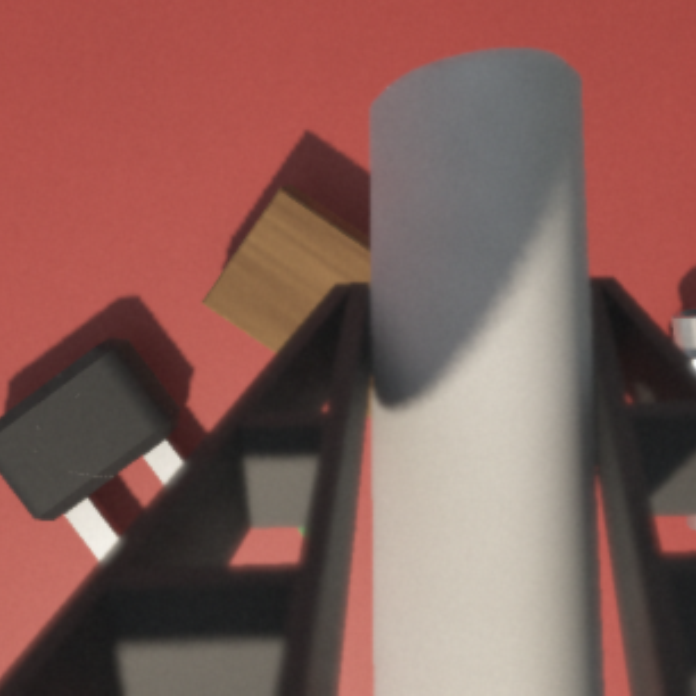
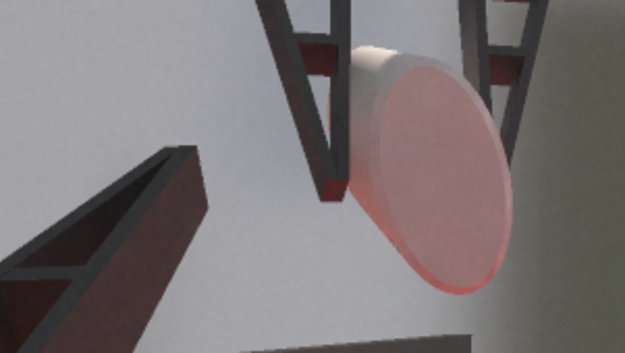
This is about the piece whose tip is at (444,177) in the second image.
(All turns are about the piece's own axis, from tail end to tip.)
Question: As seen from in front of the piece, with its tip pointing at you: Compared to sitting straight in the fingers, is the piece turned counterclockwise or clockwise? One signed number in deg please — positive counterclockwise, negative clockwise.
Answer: 18

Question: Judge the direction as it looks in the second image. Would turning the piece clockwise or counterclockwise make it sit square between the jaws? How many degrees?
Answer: 18 deg clockwise

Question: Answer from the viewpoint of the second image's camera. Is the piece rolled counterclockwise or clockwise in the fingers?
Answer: Counterclockwise
